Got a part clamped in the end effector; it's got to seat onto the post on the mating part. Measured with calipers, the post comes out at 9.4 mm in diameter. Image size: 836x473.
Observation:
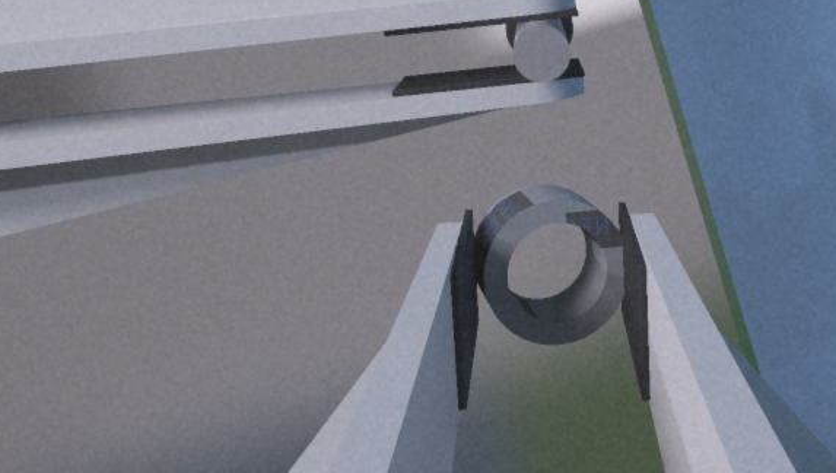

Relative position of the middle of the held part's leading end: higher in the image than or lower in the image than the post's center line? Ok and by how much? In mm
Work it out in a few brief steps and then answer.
Leading end at (540, 252), post at (541, 53)
Gap along the axis ≈ 2.5 mm
Pushed straight on, it lands at (540, 248)
Its miss has a component of 194.1 px down in the image
Scale that way ≈ 5.92 px/mm
Offset = 194.1 / 5.92 = 32.8 mm
Answer: 32.8 mm lower
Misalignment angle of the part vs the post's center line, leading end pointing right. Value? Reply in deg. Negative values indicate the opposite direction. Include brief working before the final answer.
Leading end at (540, 252)
10 mm back along its center line: (553, 268)
If it were straight, that would be at (540, 271)
The difference has a component of 13.1 px right
At about 6.37 px/mm, that's 13.1 / 6.37 = 2.1 mm
Its back end leans asin(2.1 / 10) = 12° that way, so its leading end points left
Answer: -12
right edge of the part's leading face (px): (606, 248)
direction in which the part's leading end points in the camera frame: [-0.23, -0.13, 0.96]
